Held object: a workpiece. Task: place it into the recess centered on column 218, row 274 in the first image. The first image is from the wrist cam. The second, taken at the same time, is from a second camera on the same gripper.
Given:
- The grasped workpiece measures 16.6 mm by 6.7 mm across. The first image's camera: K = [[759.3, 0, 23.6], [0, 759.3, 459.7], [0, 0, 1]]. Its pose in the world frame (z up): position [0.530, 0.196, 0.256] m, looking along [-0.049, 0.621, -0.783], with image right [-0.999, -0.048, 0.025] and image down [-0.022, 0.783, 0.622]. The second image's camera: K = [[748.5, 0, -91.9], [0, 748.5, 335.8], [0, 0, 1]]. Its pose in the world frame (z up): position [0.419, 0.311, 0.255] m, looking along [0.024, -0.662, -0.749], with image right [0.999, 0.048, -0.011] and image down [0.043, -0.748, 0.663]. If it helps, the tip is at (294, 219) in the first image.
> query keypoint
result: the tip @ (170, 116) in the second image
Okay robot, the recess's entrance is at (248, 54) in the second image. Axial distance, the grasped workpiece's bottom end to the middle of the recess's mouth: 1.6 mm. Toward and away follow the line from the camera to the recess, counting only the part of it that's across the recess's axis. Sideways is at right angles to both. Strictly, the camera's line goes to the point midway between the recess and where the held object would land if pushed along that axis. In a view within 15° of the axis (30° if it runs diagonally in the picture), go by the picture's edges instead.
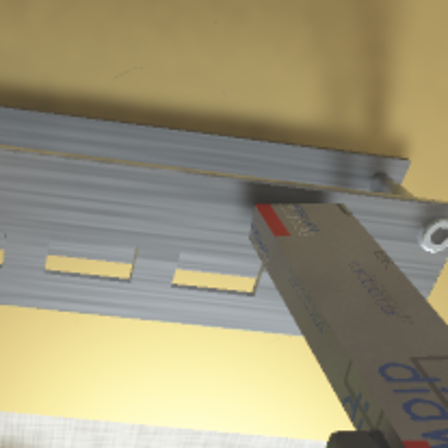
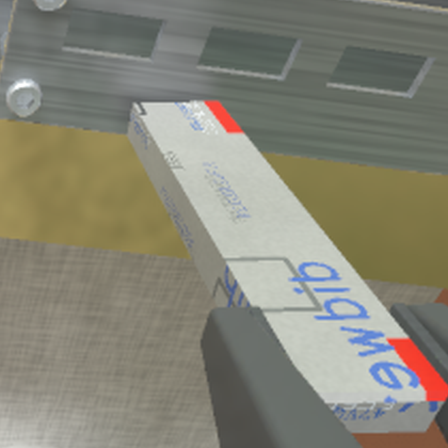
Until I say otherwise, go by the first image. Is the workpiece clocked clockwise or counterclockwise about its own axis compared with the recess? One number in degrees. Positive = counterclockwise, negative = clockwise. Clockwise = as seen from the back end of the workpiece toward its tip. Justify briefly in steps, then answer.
Across its tip, its midline runs from (255, 220) to (332, 218)
Matched to the recess, that would run from (256, 214) to (331, 224)
So it's rolled about 8° counterclockwise
=> 8

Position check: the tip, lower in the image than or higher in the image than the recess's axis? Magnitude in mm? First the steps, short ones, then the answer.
Tip at (294, 219), recess at (218, 274)
Gap along the axis ≈ 1.6 mm
Pushed straight in, it lands at (291, 216)
Its miss has a component of 58.5 px toward the top of the picture
Scale that way ≈ 4.91 px/mm
Offset = 58.5 / 4.91 = 11.9 mm
=> 11.9 mm higher

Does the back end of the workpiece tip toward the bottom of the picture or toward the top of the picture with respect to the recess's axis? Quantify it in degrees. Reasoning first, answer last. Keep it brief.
Tip at (294, 219)
50 mm back along its center line: (392, 360)
If it were straight, that would be at (401, 352)
The difference has a component of 8.6 px toward the bottom of the picture
At about 6.51 px/mm, that's 8.6 / 6.51 = 1.3 mm
Its back end leans asin(1.3 / 50) = 1° that way, so its tip points toward the top of the picture
=> 1° down

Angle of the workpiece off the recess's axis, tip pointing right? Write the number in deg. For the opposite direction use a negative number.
1

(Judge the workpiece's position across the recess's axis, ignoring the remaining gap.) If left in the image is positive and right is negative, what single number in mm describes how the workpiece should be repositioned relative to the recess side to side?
+12.4 mm

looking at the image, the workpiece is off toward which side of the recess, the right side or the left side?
the right side
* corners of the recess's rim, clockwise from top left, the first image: (180, 251), (266, 261), (254, 296), (171, 287)
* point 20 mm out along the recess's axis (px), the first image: (242, 321)
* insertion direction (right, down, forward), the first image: [-0.02, -0.62, 0.78]
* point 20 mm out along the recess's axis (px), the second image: (287, 99)
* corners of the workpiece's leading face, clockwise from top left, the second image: (135, 105), (211, 103), (205, 128), (131, 129)
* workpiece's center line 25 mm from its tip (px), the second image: (210, 177)
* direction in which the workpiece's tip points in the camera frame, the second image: [-0.01, -0.64, 0.77]
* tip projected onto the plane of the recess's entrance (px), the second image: (168, 113)

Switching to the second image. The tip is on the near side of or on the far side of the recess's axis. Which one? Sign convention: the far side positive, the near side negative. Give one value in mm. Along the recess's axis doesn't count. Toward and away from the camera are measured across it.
0.1
